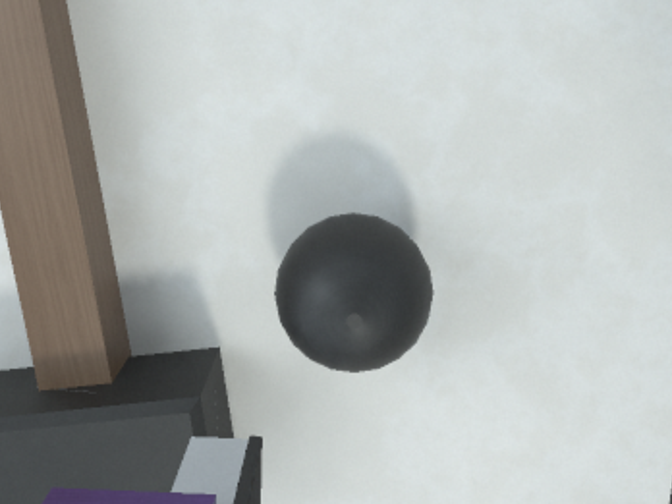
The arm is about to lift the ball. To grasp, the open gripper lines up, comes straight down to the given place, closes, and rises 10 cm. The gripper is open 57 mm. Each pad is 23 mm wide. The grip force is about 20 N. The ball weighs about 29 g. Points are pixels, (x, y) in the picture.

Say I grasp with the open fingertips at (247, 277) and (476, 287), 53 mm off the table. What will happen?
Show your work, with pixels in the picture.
Way in: clear.
Between the pads: nothing. They close 8 mm short of it.
Answer: The fingers miss it, and close on air.
